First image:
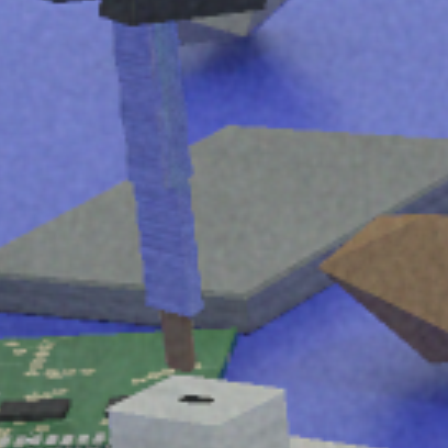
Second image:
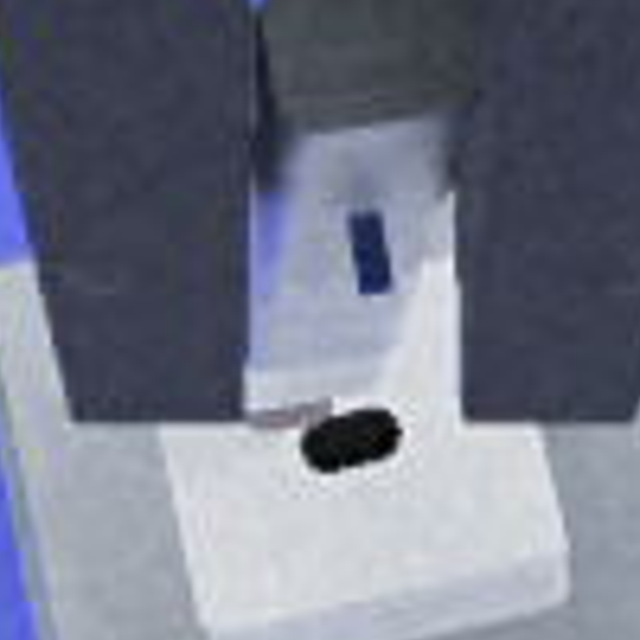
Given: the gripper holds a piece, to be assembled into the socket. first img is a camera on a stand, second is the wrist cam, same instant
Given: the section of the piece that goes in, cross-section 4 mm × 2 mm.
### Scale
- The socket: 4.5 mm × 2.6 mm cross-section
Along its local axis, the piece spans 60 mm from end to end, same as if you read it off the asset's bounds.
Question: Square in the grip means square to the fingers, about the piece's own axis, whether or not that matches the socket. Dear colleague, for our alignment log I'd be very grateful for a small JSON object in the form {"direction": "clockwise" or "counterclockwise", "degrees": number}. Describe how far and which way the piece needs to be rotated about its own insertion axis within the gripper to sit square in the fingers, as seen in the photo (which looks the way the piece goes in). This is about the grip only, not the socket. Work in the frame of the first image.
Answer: {"direction": "clockwise", "degrees": 9.7}
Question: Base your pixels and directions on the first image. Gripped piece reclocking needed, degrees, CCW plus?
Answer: -9.7°
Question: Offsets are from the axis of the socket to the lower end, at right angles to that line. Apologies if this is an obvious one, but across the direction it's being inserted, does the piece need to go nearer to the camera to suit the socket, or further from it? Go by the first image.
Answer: nearer
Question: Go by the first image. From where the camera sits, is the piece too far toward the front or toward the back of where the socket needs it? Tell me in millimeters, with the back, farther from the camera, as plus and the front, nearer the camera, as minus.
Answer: +2.2 mm
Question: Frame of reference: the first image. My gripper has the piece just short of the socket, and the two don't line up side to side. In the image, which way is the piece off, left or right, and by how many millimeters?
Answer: Left, 1.3 mm
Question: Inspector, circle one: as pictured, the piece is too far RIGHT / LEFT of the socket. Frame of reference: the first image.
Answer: Left
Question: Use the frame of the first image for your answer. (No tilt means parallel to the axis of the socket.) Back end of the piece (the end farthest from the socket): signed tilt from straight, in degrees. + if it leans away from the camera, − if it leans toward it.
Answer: -9.7°
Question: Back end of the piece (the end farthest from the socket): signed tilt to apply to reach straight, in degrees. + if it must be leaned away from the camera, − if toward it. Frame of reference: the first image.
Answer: 9.7°
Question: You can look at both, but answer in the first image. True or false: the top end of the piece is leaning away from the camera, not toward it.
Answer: False
